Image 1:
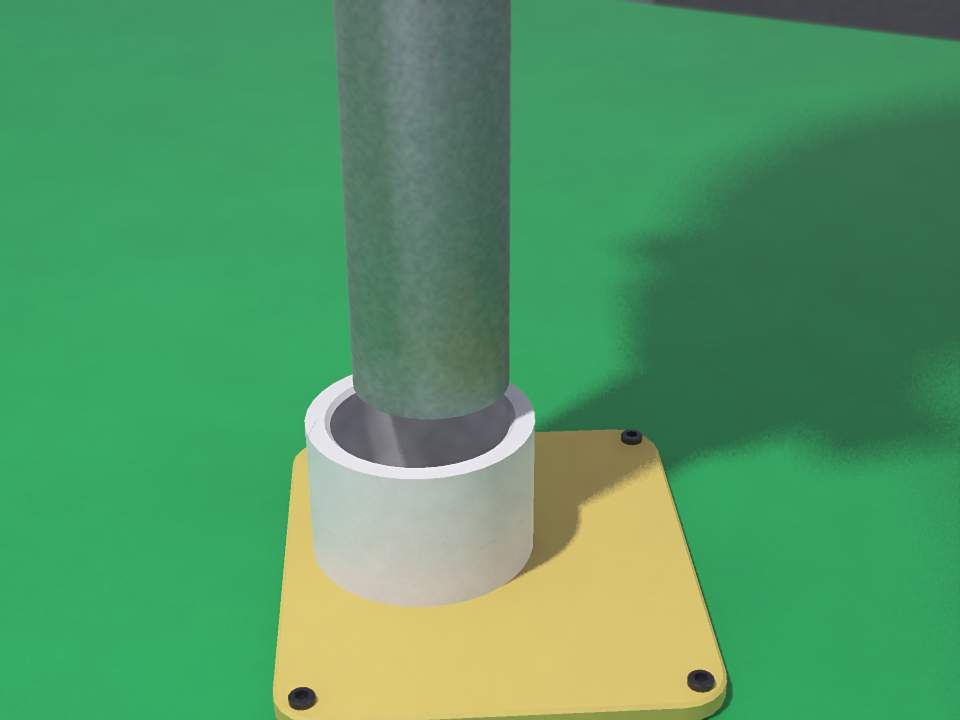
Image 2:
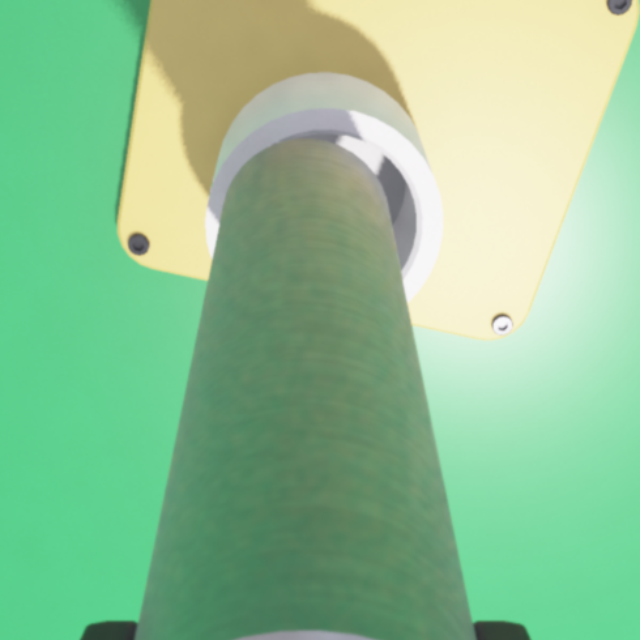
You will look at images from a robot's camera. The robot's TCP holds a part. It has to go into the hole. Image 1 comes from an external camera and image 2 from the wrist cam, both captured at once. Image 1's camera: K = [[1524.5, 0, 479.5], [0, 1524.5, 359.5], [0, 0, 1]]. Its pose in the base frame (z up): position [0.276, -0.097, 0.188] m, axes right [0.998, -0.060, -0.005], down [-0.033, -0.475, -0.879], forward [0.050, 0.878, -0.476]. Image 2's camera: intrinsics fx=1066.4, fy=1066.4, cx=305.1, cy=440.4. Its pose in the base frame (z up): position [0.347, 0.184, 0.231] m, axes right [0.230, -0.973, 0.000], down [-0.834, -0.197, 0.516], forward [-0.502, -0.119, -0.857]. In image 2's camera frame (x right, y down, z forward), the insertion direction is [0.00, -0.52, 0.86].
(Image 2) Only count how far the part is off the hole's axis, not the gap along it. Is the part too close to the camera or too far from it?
Too close

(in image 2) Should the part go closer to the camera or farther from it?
Farther

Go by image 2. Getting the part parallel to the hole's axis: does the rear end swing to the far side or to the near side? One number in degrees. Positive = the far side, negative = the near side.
0

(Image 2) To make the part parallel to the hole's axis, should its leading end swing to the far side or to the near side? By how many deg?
0°

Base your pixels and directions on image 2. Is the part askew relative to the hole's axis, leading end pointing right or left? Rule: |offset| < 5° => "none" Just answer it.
none

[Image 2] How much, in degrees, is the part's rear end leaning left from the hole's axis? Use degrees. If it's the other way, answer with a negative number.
0
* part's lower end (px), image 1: (431, 379)
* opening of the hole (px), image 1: (420, 416)
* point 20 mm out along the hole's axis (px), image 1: (417, 326)
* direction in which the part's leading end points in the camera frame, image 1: [0.01, 0.88, 0.48]
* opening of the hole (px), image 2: (324, 228)
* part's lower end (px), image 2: (305, 222)
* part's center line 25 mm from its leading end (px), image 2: (305, 273)
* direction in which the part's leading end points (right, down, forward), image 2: [0.00, -0.52, 0.86]
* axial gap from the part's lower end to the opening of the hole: 5.9 mm
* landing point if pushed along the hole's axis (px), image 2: (305, 211)
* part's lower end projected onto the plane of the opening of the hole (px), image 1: (431, 405)
